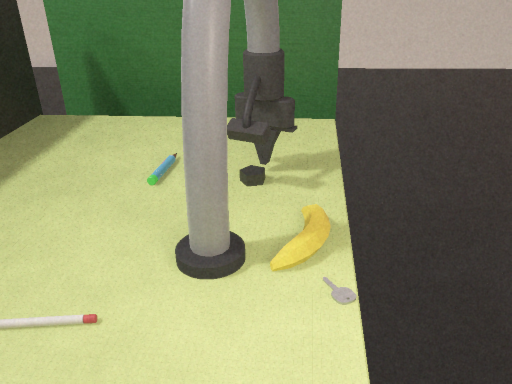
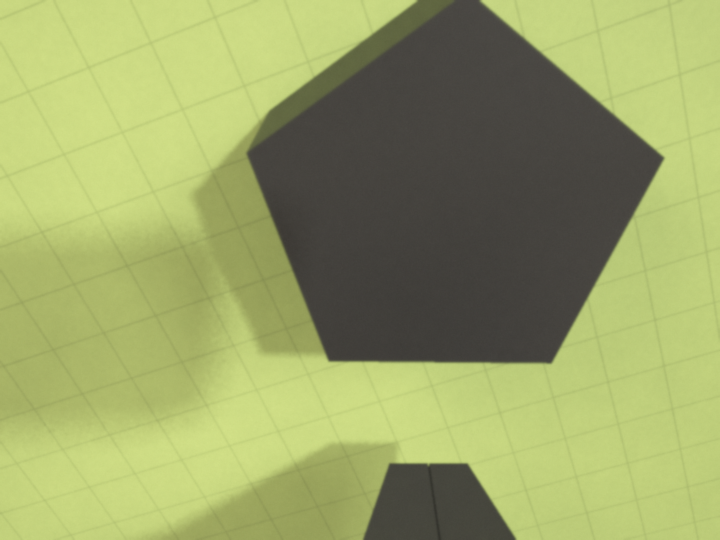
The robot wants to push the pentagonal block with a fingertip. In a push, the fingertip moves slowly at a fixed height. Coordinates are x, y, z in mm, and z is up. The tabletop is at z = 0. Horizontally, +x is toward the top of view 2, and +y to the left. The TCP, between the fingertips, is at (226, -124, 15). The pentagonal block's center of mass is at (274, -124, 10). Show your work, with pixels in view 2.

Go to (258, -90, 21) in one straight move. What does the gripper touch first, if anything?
Path of the gripper's tip: (425, 500) to (157, 343)
Height above the table: 15 mm to 21 mm
Nothing is in the way.
Answer: Nothing
